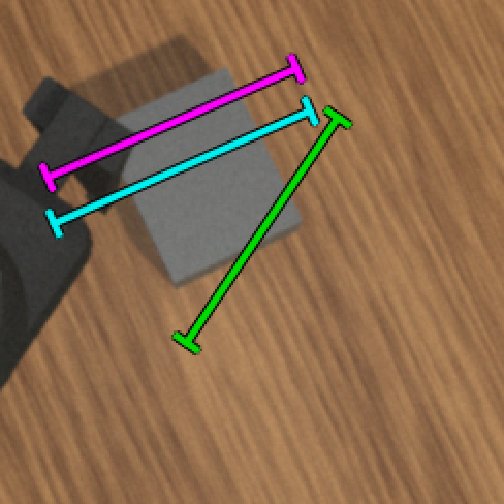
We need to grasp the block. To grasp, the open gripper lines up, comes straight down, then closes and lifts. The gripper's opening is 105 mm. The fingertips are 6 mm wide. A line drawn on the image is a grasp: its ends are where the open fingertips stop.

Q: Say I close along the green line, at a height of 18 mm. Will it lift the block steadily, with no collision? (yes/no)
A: no
